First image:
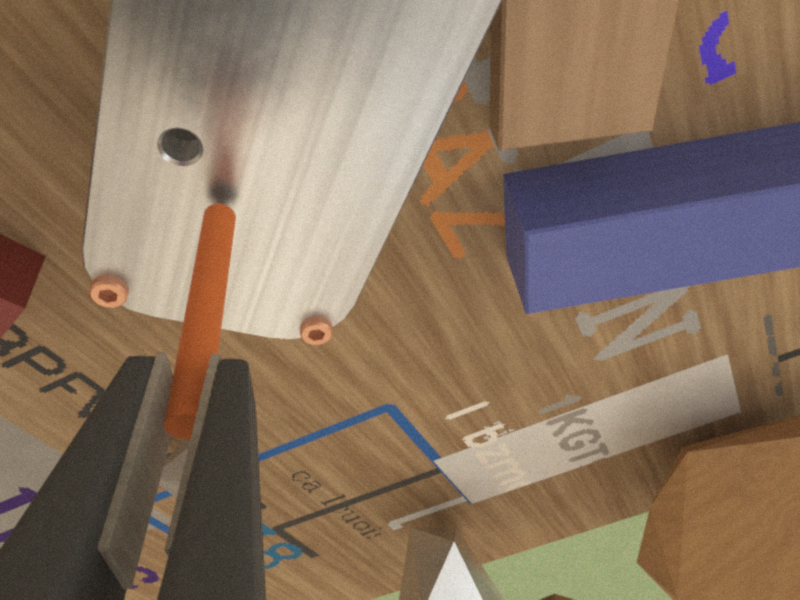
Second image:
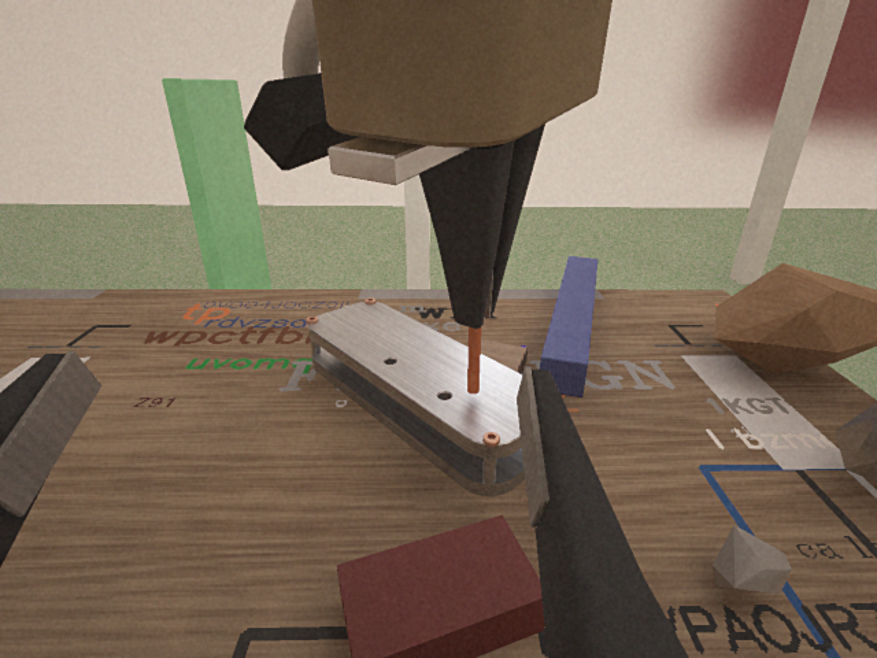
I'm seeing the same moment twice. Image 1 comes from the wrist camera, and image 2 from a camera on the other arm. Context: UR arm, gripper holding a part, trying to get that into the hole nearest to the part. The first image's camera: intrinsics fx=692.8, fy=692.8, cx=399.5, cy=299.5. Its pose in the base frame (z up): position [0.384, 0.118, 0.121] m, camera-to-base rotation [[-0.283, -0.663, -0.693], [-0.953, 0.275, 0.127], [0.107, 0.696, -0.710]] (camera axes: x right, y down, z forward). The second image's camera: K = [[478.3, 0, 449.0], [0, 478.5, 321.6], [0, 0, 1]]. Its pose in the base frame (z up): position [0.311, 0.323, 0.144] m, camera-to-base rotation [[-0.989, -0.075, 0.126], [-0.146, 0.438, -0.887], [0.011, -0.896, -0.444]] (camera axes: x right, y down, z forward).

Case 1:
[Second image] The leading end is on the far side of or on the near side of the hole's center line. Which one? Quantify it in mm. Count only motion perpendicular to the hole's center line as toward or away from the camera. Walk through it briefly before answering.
The second image: leading end at (473, 390), hole at (444, 395)
The first image: leading end at (219, 216), hole at (180, 147)
Let g be the gap along the axis, d the offset away from the second image's camera, and s the offset to the right in the second image
s ≈ 12.0 mm
In the second image it looks 2.0 mm out along the axis: 0.82 g + 0.57 d - 0.02 s = 2.0
In the first image it looks 9.1 mm out along the axis: 0.55 g - 0.6 d + 0.59 s = 9.1
Solving: g = 3.1 mm, d = -0.5 mm
Answer: Near side, 0.5 mm

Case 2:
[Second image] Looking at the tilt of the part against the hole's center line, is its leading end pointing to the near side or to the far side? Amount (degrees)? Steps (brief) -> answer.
Leading end at (473, 390)
20 mm back along its center line: (474, 349)
If it were straight, that would be at (474, 349)
The difference has a component of 0.5 px to the near side
At about 1.24 px/mm, that's 0.5 / 1.24 = 0.4 mm
Its rear end leans asin(0.4 / 20) = 1° that way, so its leading end points to the far side
Answer: Far side, 1°

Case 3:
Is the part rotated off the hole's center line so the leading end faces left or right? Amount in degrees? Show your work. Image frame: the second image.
Leading end at (473, 390)
20 mm back along its center line: (474, 349)
If it were straight, that would be at (474, 349)
The difference has a component of 0.4 px left
At about 2.5 px/mm, that's 0.4 / 2.5 = 0.2 mm
Its rear end leans asin(0.2 / 20) = 1° that way, so its leading end points right
Answer: Right, 1°
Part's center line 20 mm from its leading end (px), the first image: (206, 303)
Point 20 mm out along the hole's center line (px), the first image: (162, 228)
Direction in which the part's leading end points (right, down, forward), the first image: [-0.09, -0.70, 0.71]
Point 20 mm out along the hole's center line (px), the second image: (445, 354)
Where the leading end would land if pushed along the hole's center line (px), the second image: (472, 397)
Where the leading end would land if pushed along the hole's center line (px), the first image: (221, 204)

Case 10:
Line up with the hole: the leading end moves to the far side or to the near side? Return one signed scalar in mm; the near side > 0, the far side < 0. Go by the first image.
9.2

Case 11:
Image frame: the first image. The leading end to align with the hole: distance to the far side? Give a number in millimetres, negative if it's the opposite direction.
-9.2
